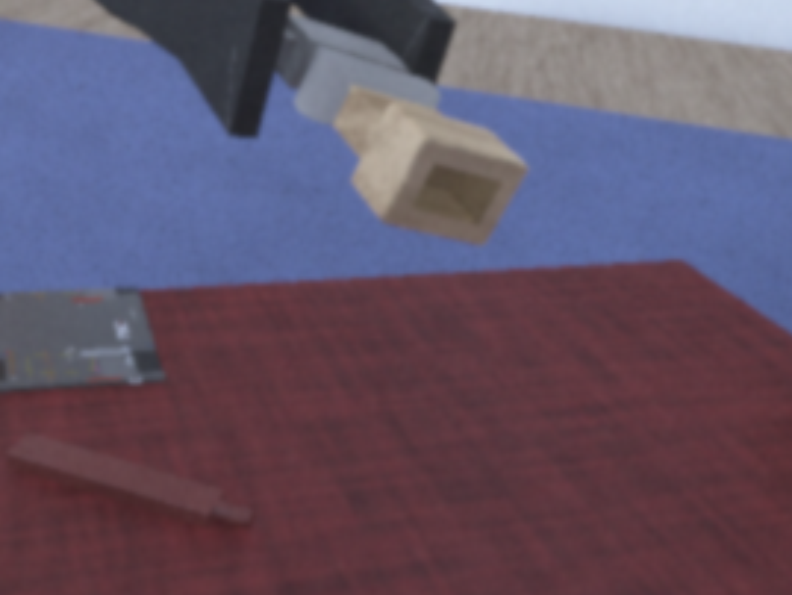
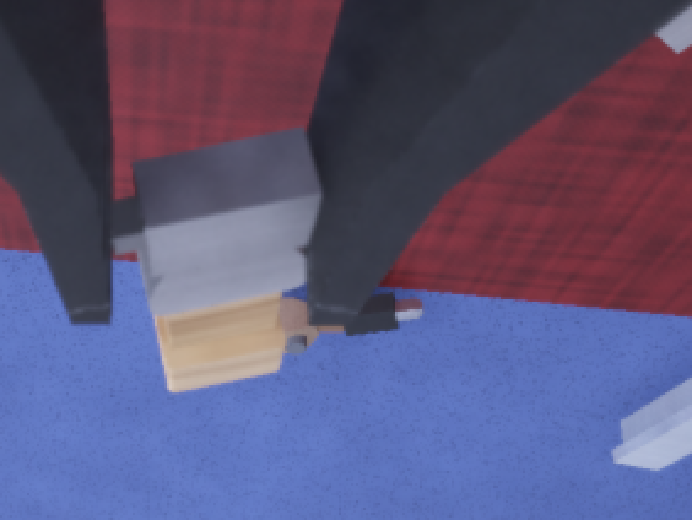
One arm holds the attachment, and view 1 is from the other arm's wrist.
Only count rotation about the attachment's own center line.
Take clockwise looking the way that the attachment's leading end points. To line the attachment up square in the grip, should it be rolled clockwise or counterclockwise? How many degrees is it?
11° clockwise

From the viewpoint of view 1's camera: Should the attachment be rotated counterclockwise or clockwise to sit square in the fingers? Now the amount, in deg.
11° counterclockwise

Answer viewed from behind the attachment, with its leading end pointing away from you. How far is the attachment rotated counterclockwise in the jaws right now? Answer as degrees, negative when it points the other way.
+11

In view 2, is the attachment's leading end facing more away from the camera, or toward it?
Away
